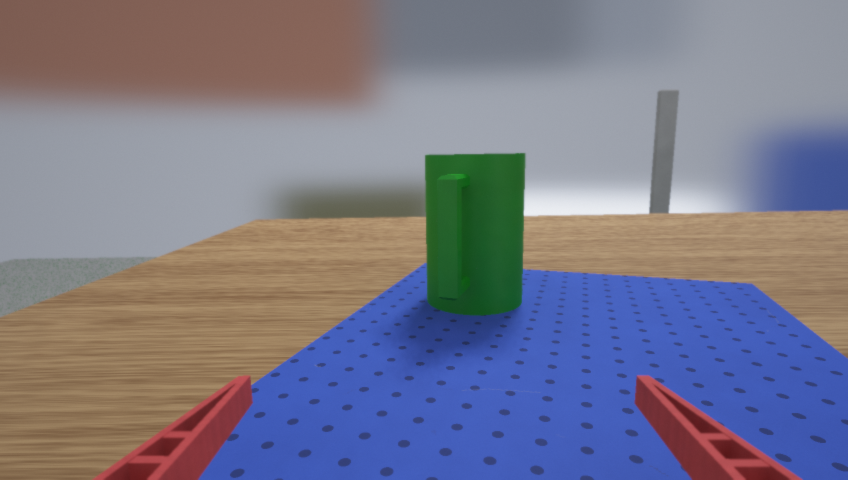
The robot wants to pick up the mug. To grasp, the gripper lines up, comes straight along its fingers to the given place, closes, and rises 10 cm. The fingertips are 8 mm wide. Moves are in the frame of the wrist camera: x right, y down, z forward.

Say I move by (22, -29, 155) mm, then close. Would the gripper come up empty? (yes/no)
yes

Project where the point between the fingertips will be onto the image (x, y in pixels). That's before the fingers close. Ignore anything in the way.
(468, 255)
